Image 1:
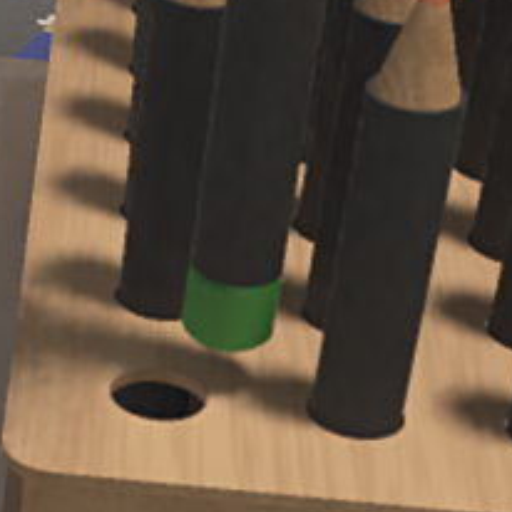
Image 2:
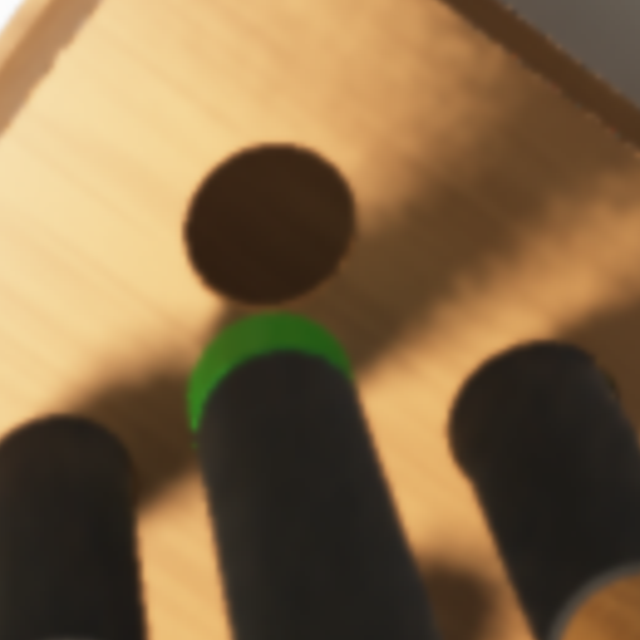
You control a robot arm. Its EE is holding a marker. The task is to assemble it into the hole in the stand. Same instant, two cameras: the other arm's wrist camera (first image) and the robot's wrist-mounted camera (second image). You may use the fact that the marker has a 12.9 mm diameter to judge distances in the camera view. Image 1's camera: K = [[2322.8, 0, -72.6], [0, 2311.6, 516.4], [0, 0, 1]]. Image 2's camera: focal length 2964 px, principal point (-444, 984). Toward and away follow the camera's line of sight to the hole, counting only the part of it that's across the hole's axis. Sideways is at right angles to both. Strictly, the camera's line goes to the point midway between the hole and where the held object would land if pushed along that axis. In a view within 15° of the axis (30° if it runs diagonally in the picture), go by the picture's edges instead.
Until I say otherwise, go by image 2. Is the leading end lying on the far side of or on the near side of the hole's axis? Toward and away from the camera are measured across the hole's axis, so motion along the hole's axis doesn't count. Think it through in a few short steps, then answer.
Image 2: leading end at (269, 387), hole at (269, 228)
Image 1: leading end at (226, 332), hole at (158, 394)
Let g be the gap along the axis, d the offset away from image 2's camera, and s the offset to the right in image 2
s ≈ -3.3 mm
In image 2 it looks 11.9 mm out along the axis: 0.27 g + 0.96 d + 0.02 s = 11.9
In image 1 it looks 9.9 mm out along the axis: 0.85 g + 0.44 d + 0.28 s = 9.9
Solving: g = 7.4 mm, d = 10.4 mm
Final answer: far side
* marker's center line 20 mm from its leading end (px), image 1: (245, 205)
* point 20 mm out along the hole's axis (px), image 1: (174, 270)
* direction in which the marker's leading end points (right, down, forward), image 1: [-0.05, 0.82, 0.58]
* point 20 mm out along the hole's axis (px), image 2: (290, 297)
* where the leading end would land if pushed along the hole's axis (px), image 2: (262, 360)
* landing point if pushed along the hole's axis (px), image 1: (220, 376)
